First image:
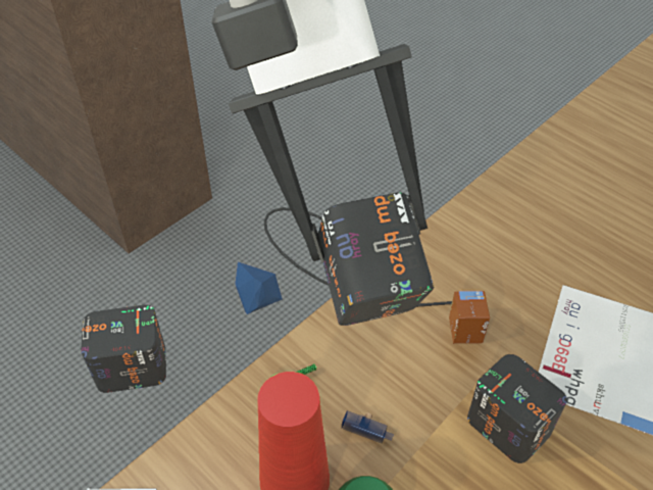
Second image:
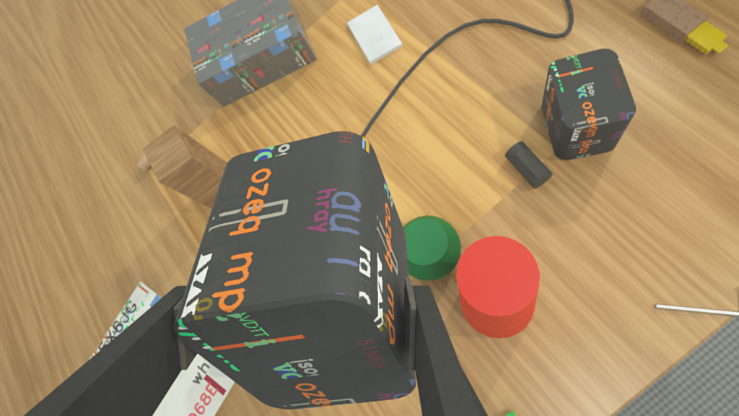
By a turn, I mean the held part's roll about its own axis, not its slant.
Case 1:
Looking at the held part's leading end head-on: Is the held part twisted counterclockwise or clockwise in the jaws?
Clockwise

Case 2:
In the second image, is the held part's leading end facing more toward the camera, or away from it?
Away

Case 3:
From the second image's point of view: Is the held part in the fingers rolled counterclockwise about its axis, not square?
Yes
